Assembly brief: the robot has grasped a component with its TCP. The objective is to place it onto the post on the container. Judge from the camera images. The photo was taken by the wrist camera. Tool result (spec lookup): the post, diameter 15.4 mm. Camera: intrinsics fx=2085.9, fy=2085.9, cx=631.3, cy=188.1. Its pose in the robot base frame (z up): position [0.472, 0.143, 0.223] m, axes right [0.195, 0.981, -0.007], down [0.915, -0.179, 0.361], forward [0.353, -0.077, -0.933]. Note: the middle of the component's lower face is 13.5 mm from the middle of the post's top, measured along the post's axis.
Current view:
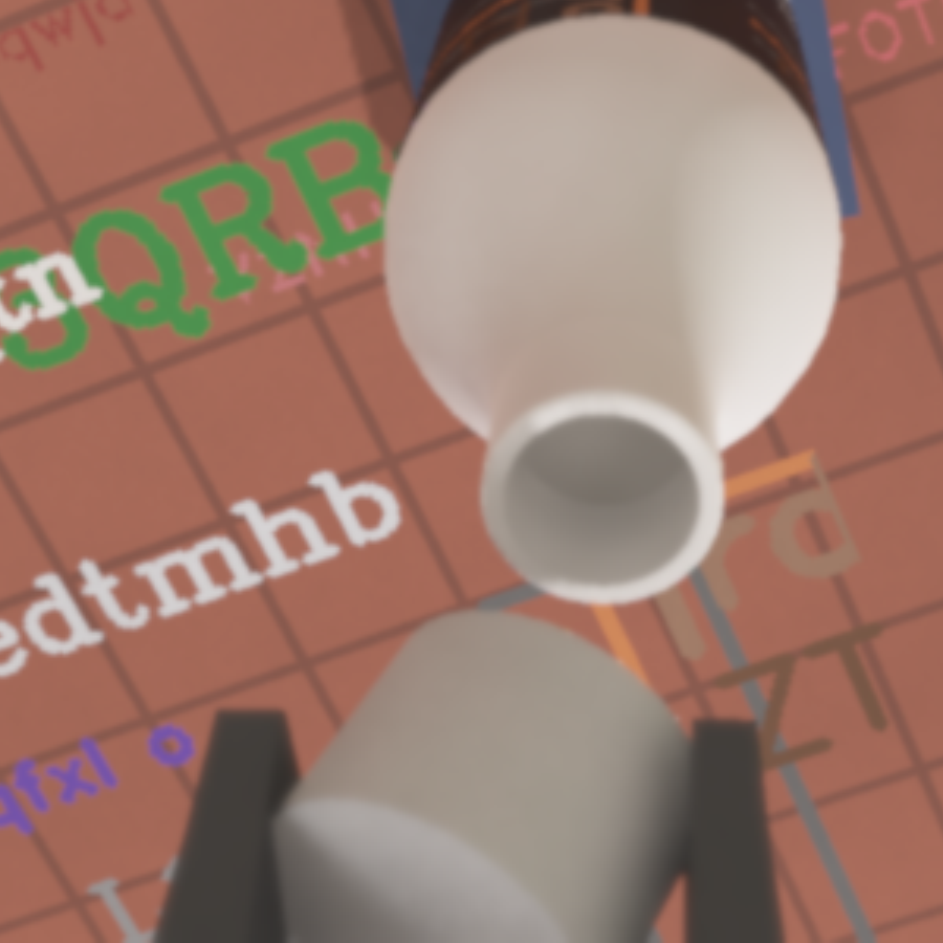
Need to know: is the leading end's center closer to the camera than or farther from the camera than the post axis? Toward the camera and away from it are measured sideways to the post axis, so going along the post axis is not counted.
Farther
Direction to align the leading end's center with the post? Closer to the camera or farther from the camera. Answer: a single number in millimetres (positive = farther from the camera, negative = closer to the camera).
-8.7
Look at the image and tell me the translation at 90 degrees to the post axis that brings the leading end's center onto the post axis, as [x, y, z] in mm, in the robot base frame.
[-7.8, 4.4, 0.0]
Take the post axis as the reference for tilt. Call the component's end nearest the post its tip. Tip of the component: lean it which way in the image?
Left
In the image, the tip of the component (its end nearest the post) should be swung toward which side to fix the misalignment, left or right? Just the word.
left
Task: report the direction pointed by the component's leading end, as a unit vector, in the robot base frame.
[-0.12, 0.45, -0.89]
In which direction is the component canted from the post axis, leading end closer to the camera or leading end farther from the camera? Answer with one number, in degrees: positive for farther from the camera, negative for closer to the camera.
-14
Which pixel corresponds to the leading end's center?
(549, 743)
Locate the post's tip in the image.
(601, 501)
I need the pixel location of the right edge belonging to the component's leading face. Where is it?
(710, 810)
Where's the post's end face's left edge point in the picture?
(480, 494)
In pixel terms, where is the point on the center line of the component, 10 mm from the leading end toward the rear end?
(467, 872)
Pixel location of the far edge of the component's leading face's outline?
(559, 860)
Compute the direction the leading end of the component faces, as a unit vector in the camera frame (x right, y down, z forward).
[0.42, -0.51, 0.75]
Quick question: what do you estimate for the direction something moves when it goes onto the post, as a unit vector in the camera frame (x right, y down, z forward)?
[0.01, -0.36, 0.93]
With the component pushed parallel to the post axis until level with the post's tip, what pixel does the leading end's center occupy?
(559, 616)
